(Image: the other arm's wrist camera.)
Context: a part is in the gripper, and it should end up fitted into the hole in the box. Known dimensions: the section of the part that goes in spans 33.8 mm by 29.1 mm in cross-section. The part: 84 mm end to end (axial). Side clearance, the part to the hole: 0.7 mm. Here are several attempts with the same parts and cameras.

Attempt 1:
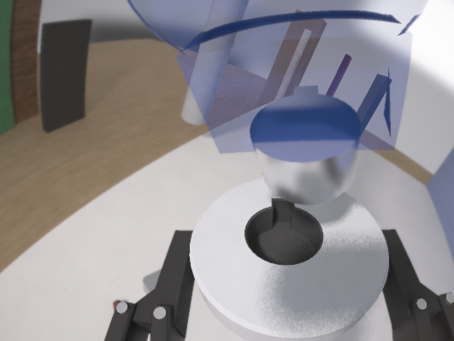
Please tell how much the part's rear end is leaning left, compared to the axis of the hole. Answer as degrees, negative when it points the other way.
10

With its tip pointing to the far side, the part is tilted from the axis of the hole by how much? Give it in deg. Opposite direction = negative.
15

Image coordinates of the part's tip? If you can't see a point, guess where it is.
(309, 167)

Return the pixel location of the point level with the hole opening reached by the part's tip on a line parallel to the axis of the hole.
(298, 237)

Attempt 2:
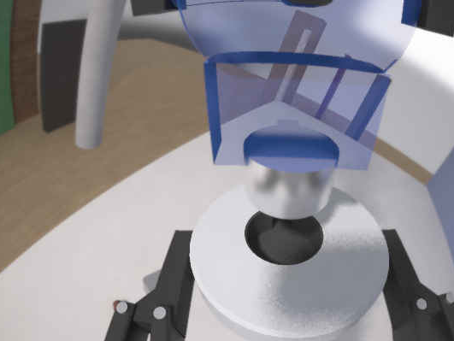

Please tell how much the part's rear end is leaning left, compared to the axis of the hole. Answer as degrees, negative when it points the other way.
0

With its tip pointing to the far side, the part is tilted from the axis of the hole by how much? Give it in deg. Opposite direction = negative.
0

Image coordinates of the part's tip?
(287, 190)

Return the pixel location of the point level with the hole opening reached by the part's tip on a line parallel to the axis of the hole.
(283, 232)

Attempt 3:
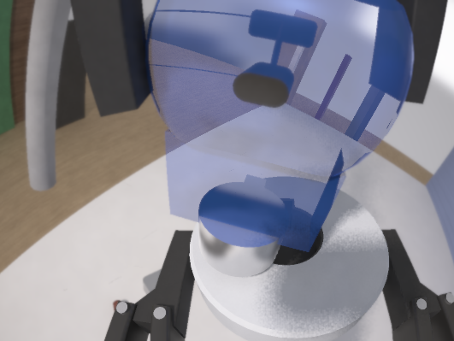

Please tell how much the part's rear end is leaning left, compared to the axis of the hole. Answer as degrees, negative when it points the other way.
-10

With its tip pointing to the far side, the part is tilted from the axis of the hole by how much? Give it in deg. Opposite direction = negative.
0

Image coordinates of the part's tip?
(238, 244)

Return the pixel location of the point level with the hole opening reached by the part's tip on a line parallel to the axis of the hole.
(238, 250)

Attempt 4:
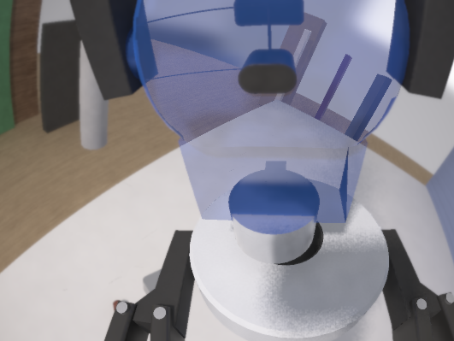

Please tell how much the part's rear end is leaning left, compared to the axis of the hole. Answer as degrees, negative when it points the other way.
2

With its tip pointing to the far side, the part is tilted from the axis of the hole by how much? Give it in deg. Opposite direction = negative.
4

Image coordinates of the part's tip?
(274, 231)

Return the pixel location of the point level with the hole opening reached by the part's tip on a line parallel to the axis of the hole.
(273, 241)

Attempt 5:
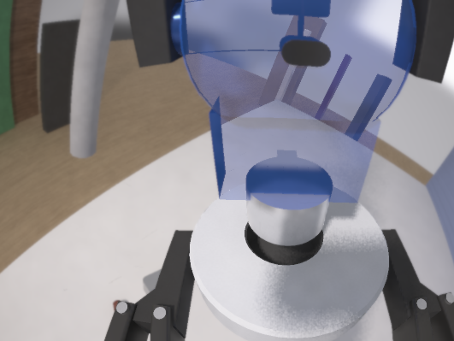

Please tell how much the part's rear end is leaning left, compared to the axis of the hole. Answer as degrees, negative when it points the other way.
0

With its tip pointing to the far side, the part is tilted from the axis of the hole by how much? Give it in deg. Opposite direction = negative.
0

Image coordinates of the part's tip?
(285, 217)

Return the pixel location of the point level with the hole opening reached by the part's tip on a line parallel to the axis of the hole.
(284, 232)

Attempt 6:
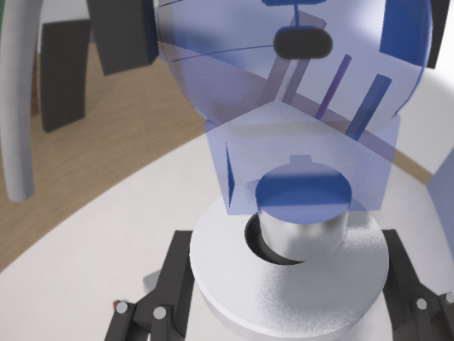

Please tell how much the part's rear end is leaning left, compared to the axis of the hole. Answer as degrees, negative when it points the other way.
6

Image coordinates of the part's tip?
(303, 228)

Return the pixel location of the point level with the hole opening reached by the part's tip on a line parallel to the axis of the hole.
(299, 249)

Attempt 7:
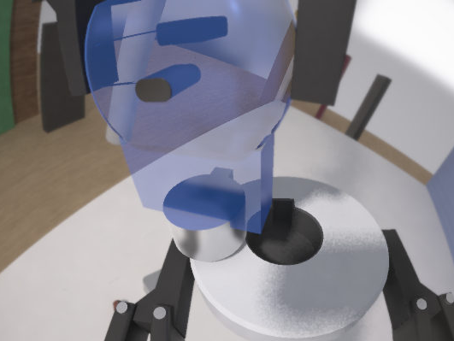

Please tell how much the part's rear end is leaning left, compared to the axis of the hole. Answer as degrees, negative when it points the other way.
0

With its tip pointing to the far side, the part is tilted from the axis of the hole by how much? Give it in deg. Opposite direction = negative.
0

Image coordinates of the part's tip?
(210, 232)

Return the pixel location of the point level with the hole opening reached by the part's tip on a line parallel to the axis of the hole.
(211, 236)
